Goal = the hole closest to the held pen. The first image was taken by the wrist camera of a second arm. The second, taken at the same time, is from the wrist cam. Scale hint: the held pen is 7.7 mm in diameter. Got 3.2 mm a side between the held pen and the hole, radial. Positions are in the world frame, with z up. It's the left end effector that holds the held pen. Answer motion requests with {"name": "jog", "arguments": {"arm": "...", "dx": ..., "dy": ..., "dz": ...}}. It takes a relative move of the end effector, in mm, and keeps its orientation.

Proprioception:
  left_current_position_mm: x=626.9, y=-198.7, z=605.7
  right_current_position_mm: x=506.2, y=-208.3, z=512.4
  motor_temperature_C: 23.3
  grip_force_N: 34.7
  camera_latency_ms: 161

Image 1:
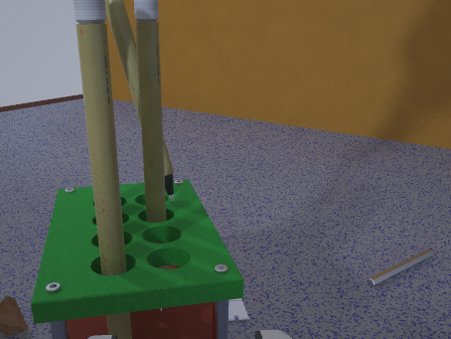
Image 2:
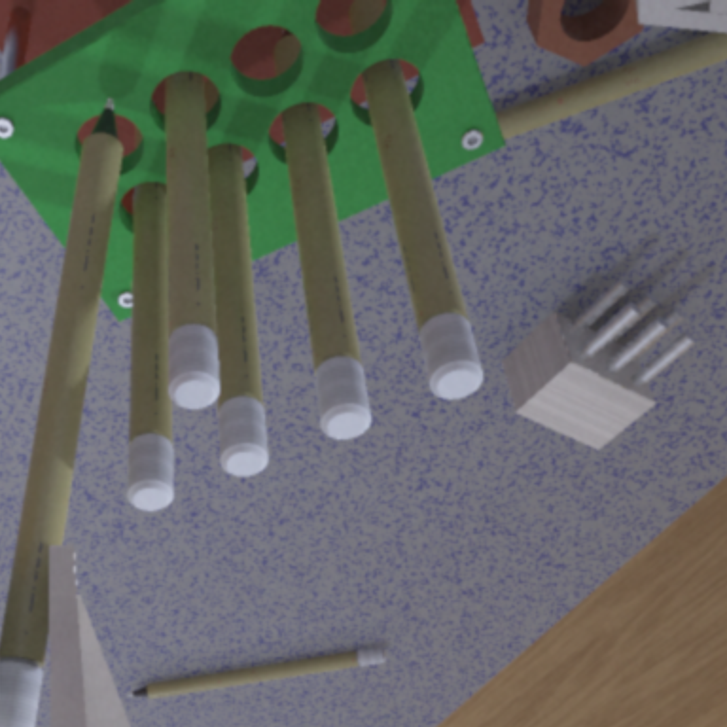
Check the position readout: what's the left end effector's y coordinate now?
-198.7
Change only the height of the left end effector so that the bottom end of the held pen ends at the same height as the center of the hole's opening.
{"name": "jog", "arguments": {"arm": "left", "dx": 0.0, "dy": 0.0, "dz": -0.3}}
